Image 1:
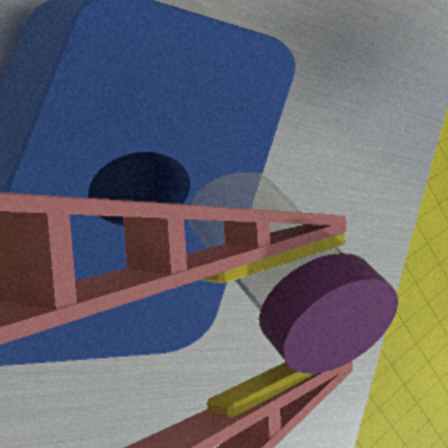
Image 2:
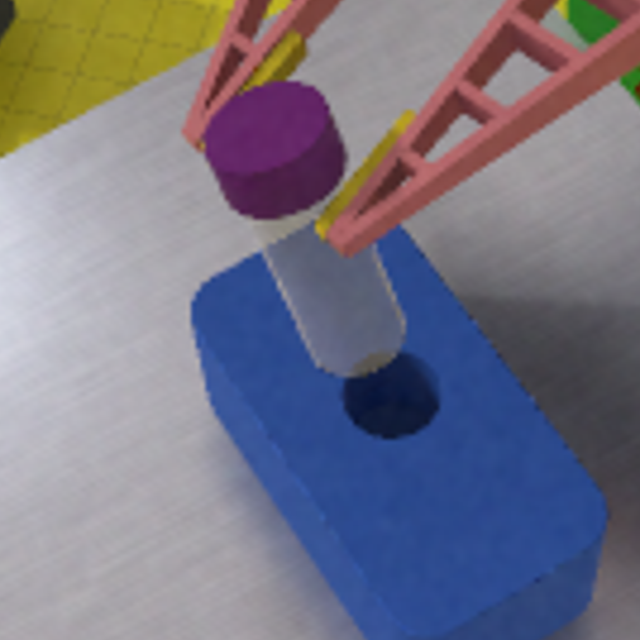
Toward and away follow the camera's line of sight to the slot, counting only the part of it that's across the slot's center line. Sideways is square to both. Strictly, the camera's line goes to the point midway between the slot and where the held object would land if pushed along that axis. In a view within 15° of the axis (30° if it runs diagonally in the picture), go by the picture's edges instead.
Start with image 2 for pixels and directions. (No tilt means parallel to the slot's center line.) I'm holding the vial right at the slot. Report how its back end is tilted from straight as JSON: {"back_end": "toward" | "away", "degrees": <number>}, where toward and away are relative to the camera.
{"back_end": "away", "degrees": 15}
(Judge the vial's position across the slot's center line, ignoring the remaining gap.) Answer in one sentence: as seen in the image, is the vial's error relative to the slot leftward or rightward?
Its error is leftward.
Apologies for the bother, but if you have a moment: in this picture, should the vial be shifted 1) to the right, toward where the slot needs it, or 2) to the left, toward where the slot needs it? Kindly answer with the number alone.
1
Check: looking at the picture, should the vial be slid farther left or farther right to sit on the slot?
Farther right
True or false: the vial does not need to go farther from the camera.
False
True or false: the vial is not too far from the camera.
True
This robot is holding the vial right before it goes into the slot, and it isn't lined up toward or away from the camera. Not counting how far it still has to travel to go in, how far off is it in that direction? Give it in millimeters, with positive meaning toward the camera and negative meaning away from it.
+4 mm
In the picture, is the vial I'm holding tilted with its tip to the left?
No
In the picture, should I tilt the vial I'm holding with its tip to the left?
Yes
